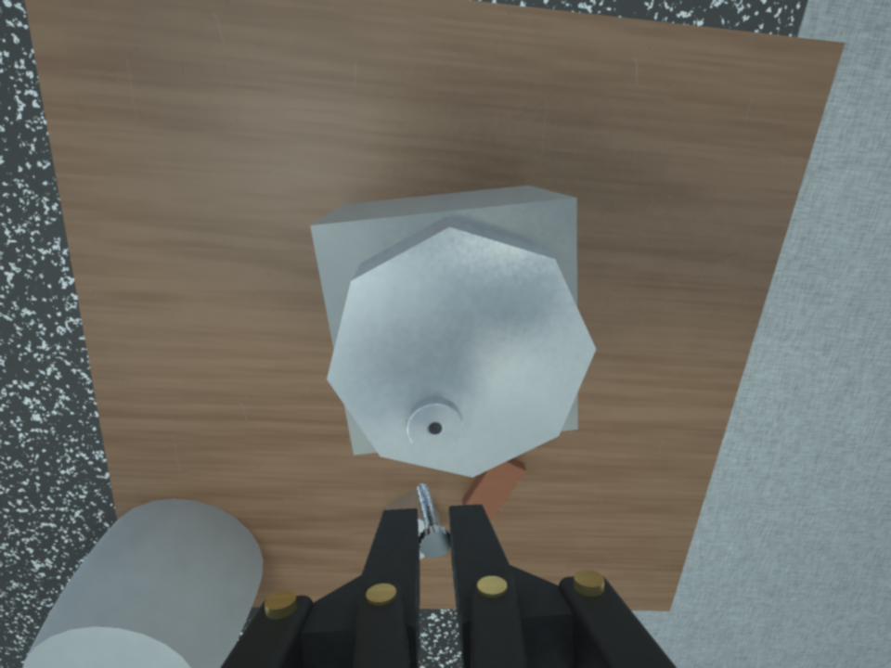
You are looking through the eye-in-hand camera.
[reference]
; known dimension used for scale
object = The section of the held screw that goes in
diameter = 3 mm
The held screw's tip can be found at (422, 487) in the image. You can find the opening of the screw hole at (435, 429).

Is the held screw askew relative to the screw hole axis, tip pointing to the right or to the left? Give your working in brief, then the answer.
Tip at (422, 487)
20 mm back along its center line: (435, 542)
If it were straight, that would be at (423, 544)
The difference has a component of 12.0 px to the right
At about 4.56 px/mm, that's 12.0 / 4.56 = 2.6 mm
Its tail end leans asin(2.6 / 20) = 7° that way, so its tip points to the left
Answer: Left
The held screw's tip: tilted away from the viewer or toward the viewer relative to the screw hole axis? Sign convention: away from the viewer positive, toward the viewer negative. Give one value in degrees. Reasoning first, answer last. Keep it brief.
If it were straight, the held screw would be seen about 37° from end-on
It's seen about 37° from end-on
Its tail end leans 37 - 37 = 0°
Answer: 0
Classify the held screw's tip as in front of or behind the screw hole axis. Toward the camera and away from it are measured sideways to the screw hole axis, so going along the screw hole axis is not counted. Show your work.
Tip at (422, 487), screw hole at (435, 429)
Gap along the axis ≈ 35.7 mm
Pushed straight in, it lands at (421, 419)
Its miss has a component of 11.0 px toward the viewer
Scale that way ≈ 2.7 px/mm
Offset = 11.0 / 2.7 = 4.1 mm
Answer: In front
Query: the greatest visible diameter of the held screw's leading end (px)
12 px
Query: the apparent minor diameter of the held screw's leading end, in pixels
10 px
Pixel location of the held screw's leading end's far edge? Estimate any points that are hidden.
(422, 492)
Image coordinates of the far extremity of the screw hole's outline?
(435, 435)
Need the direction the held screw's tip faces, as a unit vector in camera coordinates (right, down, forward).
[-0.19, -0.33, 0.93]
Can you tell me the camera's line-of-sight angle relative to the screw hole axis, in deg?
30°
